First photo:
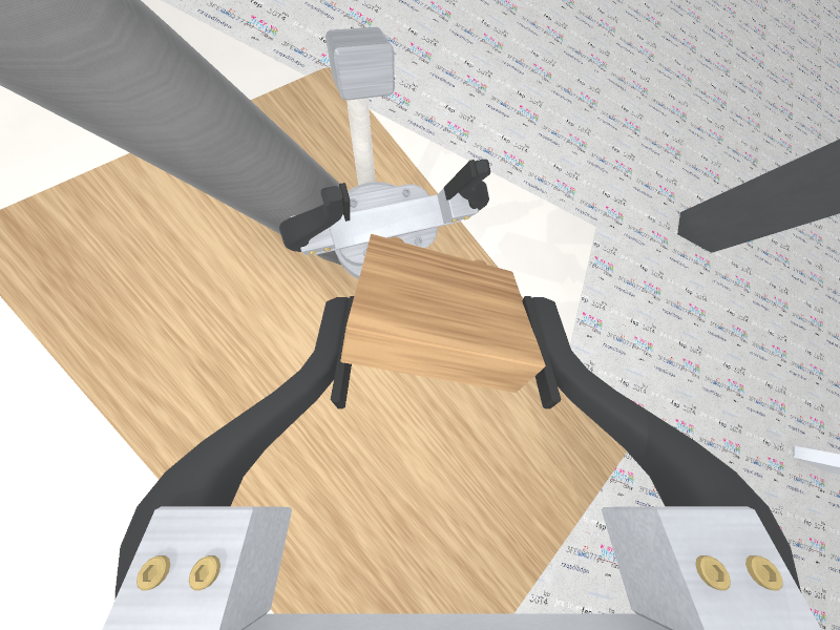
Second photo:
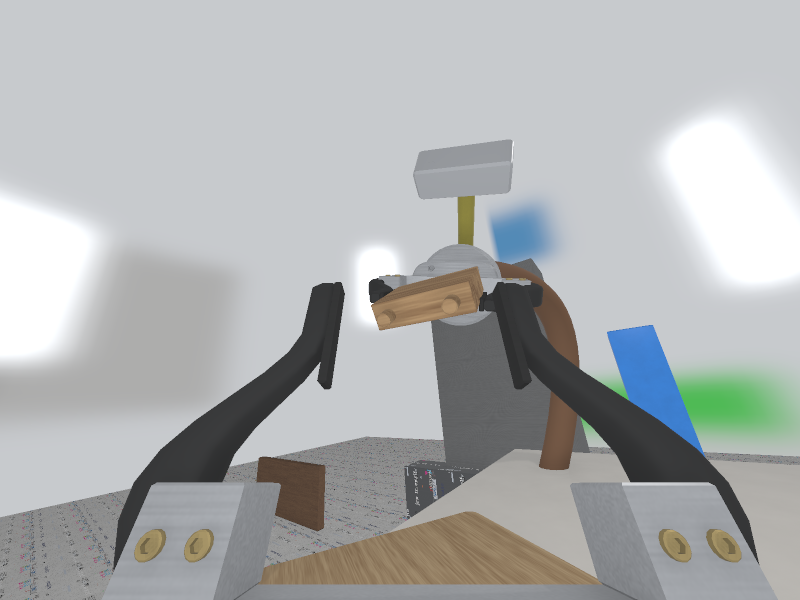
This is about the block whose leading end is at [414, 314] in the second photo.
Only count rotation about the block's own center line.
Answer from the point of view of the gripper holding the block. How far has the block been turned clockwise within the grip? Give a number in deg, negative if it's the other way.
16.6
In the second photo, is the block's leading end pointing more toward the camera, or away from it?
toward
